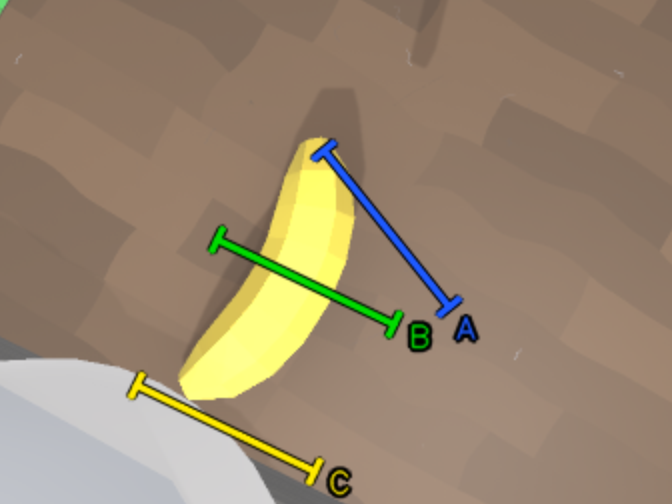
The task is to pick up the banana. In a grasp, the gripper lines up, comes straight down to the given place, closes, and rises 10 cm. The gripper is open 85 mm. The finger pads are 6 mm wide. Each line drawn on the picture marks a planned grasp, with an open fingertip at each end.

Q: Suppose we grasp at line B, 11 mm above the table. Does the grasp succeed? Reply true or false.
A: true
